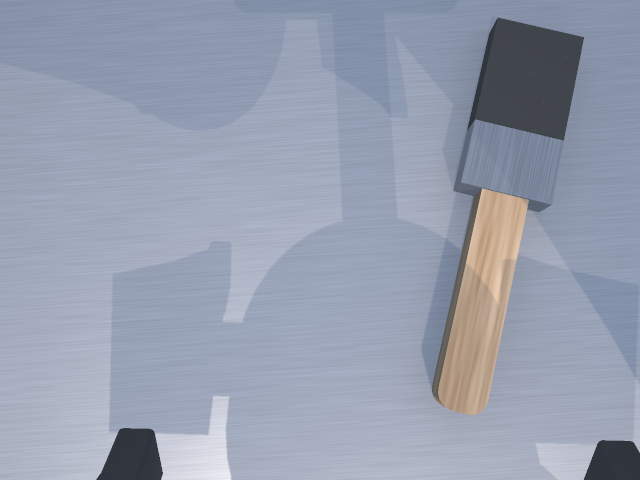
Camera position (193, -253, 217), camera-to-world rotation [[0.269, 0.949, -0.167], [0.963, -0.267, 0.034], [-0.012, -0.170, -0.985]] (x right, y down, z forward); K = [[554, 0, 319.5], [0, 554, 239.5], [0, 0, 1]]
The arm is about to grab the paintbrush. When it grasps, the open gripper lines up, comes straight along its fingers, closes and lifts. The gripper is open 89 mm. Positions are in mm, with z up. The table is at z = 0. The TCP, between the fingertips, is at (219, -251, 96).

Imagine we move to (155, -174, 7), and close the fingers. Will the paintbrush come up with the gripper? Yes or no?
Yes

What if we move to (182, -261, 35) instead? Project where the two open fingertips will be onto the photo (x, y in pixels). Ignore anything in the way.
(160, 306) and (433, 312)

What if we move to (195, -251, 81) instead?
(155, 338) and (524, 346)

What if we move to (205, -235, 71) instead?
(234, 359) and (581, 367)

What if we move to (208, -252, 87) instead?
(156, 394) and (550, 403)

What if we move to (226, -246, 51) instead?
(227, 438) and (539, 446)
